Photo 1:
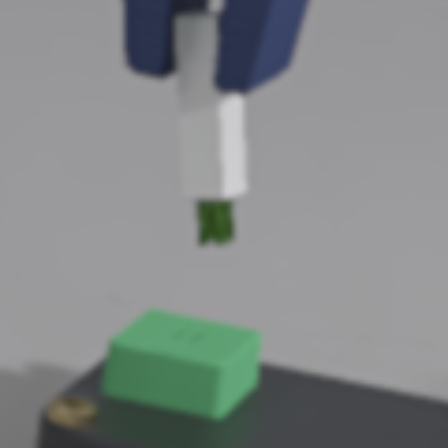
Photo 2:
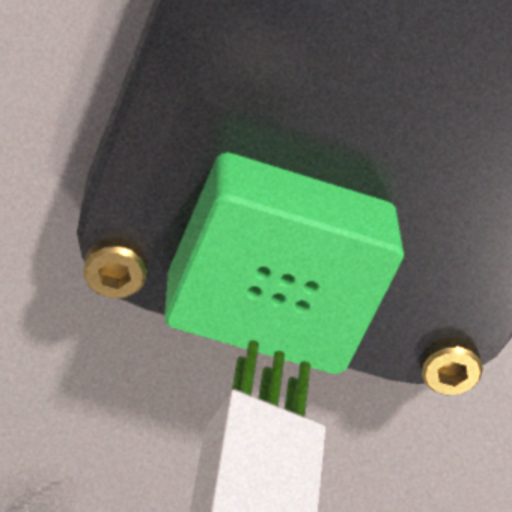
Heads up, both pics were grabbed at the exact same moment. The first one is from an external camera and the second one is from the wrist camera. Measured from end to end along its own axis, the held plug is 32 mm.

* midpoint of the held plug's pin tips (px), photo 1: x=216, y=243
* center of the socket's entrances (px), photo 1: x=186, y=335
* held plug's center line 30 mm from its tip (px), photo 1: x=207, y=26
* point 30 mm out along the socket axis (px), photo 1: x=214, y=125
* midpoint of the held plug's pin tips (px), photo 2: x=273, y=362
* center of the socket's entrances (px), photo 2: x=282, y=290
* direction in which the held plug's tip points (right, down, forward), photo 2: [0.13, -0.55, 0.83]
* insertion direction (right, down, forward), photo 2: [-0.01, -0.41, 0.91]
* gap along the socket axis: 13.1 mm
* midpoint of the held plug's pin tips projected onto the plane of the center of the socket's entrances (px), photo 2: x=271, y=268
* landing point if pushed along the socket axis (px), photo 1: x=204, y=334
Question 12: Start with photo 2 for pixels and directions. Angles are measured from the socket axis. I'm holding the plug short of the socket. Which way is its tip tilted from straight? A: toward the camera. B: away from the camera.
A
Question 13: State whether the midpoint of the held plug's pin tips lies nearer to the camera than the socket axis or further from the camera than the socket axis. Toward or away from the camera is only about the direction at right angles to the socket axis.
nearer
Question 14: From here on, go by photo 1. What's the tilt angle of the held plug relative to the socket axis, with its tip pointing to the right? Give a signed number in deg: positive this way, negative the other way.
10
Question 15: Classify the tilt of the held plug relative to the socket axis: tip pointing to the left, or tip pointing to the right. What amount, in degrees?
right, 10 degrees
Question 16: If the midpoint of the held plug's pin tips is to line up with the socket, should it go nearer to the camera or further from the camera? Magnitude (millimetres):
nearer, 1.5 mm
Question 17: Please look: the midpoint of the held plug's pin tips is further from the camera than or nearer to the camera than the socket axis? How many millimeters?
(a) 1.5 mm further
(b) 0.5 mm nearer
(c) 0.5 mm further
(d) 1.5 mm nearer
a
